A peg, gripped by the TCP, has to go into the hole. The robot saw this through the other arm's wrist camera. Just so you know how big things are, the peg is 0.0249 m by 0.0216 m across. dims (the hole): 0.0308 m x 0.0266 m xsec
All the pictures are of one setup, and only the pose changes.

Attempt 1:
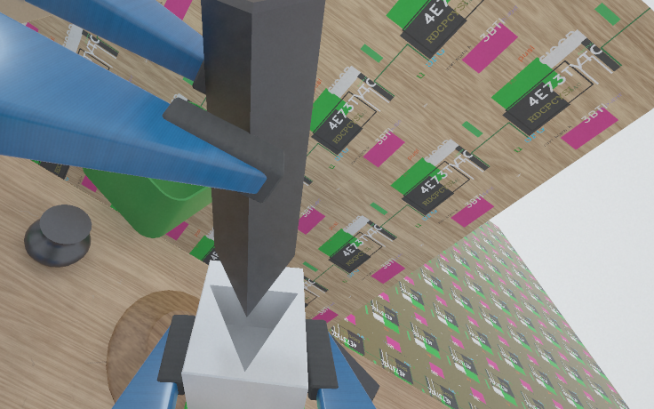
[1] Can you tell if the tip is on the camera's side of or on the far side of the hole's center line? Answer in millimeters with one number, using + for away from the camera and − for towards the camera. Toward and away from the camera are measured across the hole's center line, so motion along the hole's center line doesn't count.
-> 0
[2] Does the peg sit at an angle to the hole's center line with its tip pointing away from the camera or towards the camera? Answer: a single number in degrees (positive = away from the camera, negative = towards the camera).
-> 0
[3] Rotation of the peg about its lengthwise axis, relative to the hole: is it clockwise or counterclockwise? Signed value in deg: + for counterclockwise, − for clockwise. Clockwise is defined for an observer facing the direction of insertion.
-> 0
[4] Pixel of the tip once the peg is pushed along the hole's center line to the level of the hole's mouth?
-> (250, 312)

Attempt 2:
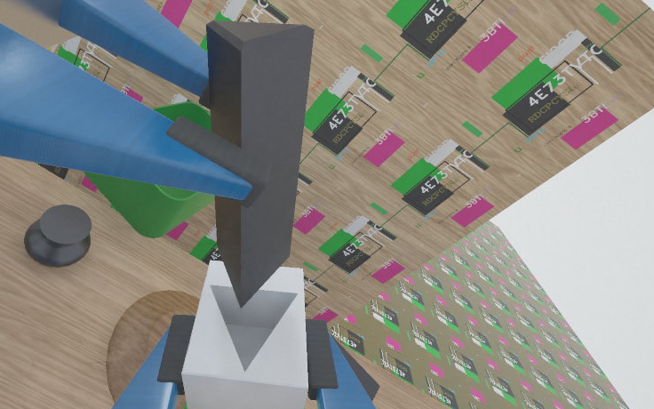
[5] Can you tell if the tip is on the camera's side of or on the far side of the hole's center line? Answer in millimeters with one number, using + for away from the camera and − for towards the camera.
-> 7
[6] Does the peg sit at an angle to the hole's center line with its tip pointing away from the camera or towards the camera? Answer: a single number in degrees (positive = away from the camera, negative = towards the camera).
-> 0
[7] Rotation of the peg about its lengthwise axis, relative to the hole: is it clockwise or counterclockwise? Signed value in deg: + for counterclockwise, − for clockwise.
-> -4
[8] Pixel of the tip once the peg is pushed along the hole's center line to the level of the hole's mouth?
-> (248, 293)

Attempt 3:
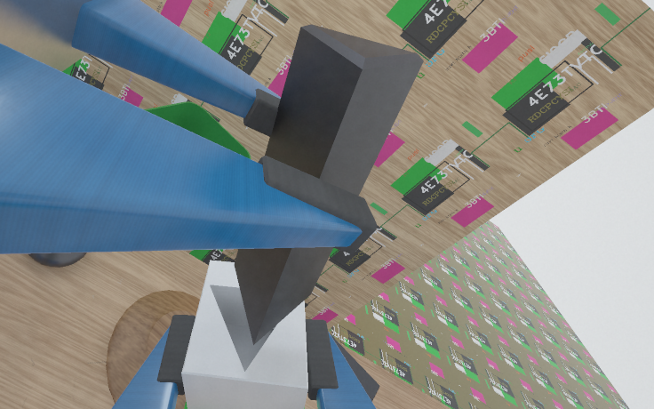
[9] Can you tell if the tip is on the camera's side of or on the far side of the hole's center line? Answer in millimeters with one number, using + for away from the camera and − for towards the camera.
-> -4
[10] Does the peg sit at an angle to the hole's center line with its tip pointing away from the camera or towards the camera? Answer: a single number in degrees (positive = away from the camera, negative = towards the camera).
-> -1
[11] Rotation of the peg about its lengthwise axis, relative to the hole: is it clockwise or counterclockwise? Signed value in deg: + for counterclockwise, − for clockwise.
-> -10
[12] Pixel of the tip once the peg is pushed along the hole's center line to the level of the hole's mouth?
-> (263, 326)

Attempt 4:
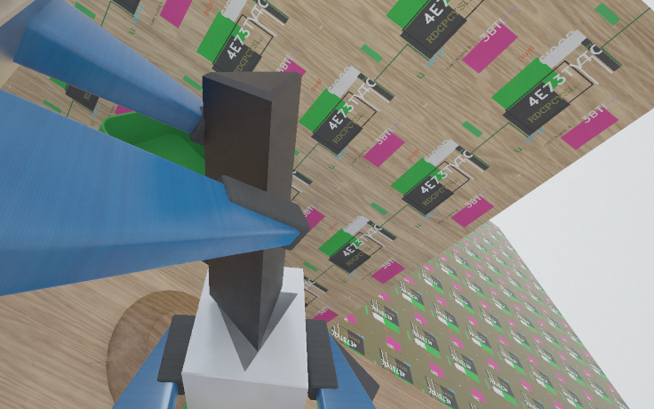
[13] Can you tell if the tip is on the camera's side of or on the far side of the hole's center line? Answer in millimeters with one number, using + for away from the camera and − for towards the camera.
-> 0
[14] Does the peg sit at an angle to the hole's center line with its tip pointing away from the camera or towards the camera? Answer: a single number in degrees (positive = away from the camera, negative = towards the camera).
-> -6
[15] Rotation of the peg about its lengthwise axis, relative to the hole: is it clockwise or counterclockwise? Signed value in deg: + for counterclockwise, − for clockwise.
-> 15
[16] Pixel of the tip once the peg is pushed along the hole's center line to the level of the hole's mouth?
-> (249, 312)

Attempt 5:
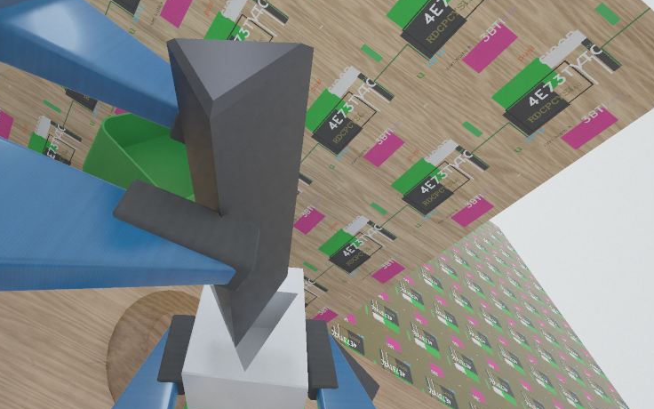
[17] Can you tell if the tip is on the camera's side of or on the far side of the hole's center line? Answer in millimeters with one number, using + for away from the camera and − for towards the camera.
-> -3
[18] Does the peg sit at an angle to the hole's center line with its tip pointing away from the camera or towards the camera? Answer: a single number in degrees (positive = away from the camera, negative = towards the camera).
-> 10
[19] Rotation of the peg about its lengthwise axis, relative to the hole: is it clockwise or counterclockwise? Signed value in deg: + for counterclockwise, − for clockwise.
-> -2
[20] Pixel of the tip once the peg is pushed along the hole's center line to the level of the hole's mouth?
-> (243, 322)
